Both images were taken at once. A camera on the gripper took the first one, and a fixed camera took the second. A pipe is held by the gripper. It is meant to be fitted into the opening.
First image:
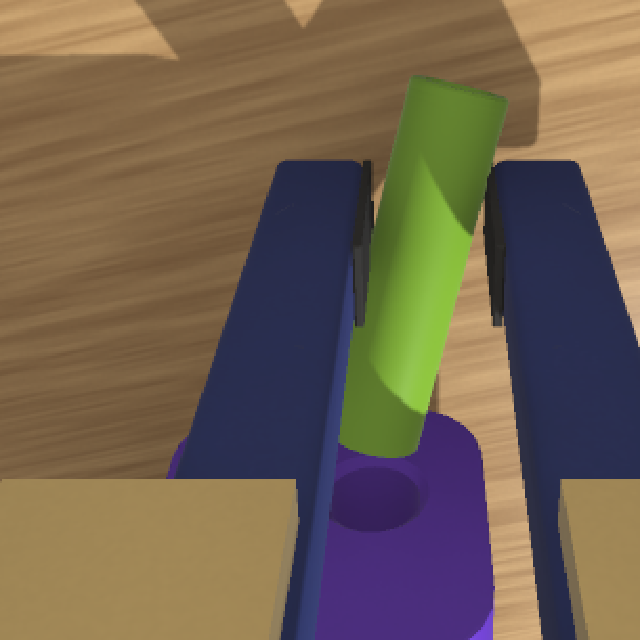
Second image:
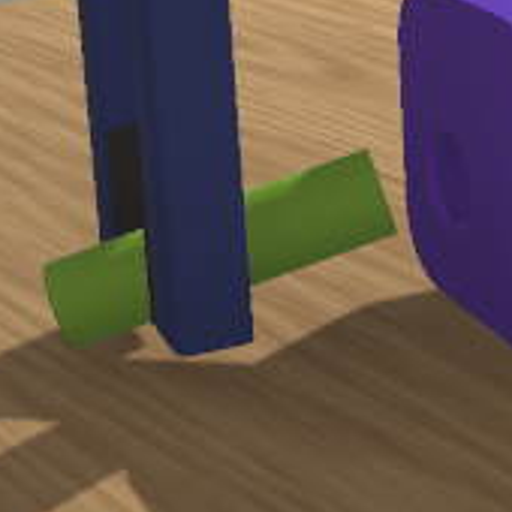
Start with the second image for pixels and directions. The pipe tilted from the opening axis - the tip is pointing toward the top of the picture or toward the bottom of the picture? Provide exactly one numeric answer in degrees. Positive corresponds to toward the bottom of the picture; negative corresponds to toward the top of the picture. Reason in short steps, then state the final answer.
Tip at (381, 190)
50 mm back along its center line: (68, 303)
If it were straight, that would be at (57, 250)
The difference has a component of 56.1 px toward the bottom of the picture
At about 6.88 px/mm, that's 56.1 / 6.88 = 8.2 mm
Its tail end leans asin(8.2 / 50) = 9° that way, so its tip points toward the top of the picture
Answer: -9

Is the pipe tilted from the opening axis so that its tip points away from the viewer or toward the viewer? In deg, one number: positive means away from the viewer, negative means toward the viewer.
-19

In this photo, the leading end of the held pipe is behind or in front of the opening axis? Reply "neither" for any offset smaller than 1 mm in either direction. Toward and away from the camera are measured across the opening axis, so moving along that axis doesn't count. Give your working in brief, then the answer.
The second image: tip at (381, 190), opening at (446, 179)
The first image: tip at (371, 434), opening at (373, 491)
Let g be the gap along the axis, d the offset away from the second image's camera, and s the offset downward in the second image
s ≈ 0.0 mm
In the second image it looks 9.8 mm out along the axis: 0.92 g + 0.39 d = 9.8
In the first image it looks 0.0 mm across the axis (right is positive): 0.95 d - 0.3 s = 0.0
Solving: g = 10.7 mm, d = 0.0 mm
Answer: neither
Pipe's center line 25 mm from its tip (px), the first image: (413, 271)
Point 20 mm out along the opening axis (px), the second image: (324, 201)
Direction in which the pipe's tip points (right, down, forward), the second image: [0.94, -0.34, 0.01]
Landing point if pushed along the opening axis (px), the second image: (446, 179)
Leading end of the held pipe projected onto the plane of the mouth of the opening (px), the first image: (373, 491)

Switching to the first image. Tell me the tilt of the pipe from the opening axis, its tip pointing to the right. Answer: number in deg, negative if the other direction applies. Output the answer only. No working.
-15

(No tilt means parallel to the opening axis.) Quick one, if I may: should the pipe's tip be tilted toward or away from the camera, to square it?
Away

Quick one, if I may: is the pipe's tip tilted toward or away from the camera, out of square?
Toward
